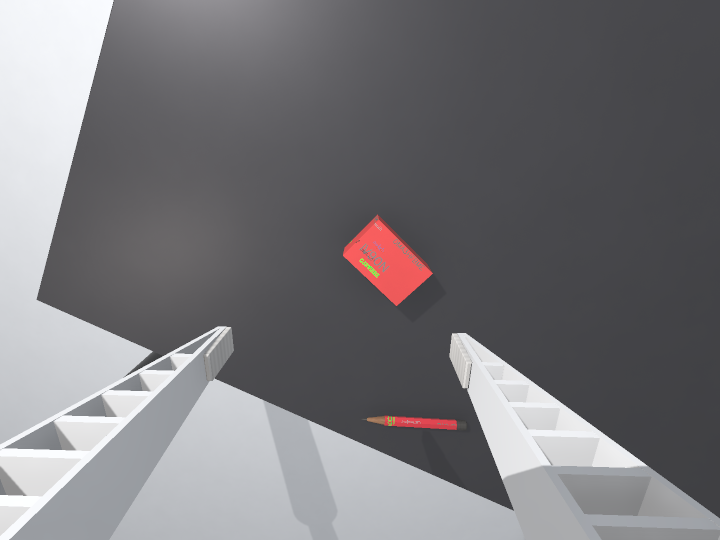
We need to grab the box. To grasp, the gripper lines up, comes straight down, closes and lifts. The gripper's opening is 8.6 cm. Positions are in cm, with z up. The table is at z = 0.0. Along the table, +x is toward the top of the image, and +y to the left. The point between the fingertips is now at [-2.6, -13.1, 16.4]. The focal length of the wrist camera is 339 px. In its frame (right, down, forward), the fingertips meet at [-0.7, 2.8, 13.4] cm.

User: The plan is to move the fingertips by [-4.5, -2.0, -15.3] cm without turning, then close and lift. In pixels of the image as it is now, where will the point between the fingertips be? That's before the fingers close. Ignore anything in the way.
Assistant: [377, 298]

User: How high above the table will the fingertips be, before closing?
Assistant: 1.1 cm

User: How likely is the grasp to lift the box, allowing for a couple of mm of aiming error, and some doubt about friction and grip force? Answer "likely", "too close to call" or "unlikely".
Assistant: unlikely
